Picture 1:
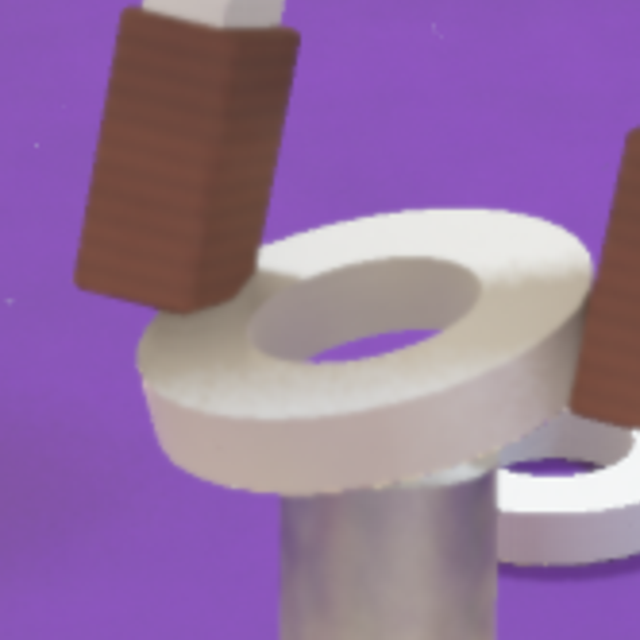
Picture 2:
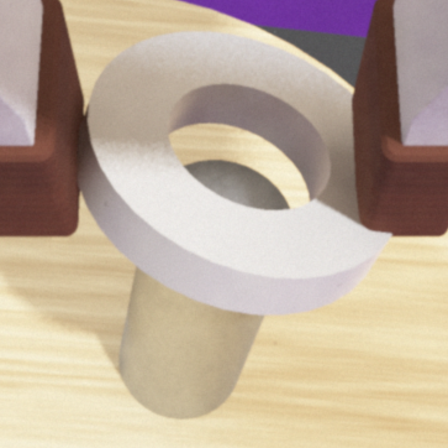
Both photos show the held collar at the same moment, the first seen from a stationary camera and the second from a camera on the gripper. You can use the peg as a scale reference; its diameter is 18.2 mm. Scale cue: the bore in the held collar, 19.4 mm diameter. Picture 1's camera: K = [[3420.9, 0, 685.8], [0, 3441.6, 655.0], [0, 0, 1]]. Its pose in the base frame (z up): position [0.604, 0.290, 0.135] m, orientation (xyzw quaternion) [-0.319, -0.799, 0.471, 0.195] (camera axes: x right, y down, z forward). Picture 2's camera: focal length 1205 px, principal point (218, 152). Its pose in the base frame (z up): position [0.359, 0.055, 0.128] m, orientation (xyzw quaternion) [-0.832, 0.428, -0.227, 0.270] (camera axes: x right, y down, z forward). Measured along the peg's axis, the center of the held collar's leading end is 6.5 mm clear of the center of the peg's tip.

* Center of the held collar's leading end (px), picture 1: (381, 383)
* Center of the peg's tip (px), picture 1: (390, 453)
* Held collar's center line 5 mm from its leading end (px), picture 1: (369, 328)
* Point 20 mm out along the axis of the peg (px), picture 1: (392, 217)
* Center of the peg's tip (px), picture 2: (221, 223)
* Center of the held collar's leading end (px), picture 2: (231, 183)
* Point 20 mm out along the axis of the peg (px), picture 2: (248, 131)
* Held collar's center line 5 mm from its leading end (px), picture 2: (245, 155)
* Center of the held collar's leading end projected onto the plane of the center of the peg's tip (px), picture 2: (223, 211)
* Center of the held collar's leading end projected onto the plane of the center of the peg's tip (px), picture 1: (381, 458)
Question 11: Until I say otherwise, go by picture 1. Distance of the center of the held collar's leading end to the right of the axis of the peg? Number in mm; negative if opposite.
-1
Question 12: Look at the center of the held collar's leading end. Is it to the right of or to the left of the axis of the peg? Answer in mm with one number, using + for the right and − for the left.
-1
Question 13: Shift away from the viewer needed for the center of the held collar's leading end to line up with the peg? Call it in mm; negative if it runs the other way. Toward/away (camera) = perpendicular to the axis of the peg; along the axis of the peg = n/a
2
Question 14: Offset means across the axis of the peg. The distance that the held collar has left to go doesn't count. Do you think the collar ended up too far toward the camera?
Yes
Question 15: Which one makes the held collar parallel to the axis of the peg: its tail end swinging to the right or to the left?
Right
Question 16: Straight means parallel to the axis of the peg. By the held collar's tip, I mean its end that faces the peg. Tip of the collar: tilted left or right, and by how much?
Right by 12°
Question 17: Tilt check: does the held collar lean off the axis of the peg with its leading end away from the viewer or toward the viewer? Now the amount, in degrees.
Away, 8 degrees
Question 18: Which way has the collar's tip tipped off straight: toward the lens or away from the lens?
Away from the lens, by 8°.
